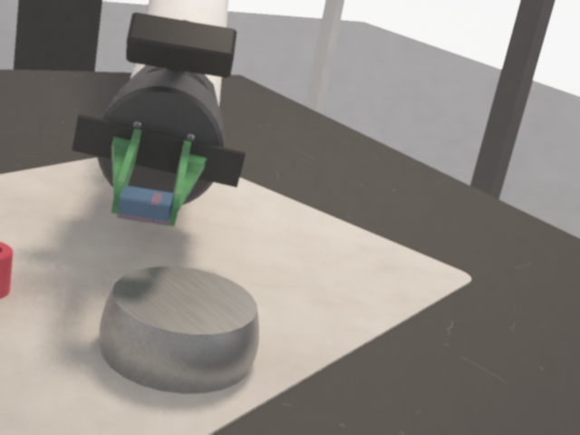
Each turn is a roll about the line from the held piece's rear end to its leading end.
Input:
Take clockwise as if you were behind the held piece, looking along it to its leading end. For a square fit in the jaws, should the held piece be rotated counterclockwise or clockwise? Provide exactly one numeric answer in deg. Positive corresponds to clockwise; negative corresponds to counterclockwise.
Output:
-4
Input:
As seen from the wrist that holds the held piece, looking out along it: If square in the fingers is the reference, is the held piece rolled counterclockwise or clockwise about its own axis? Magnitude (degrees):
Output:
4 degrees clockwise
